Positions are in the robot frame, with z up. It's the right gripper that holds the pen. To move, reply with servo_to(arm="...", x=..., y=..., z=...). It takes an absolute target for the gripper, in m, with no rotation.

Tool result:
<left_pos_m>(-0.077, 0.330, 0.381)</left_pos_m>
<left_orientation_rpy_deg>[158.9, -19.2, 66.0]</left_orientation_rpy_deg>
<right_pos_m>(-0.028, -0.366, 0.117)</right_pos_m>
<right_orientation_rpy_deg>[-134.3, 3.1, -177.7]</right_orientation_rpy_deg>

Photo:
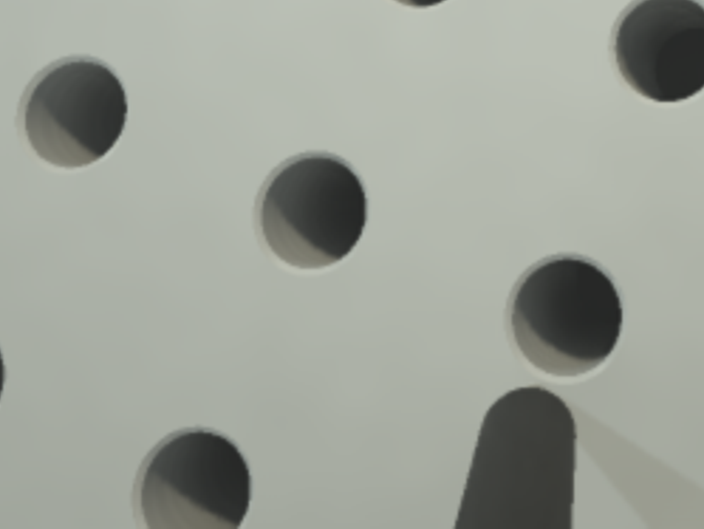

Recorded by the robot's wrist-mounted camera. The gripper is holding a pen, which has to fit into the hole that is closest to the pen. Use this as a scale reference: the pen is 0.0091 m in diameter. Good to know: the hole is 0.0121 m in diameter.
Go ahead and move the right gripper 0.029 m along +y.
servo_to(arm="right", x=-0.028, y=-0.337, z=0.117)
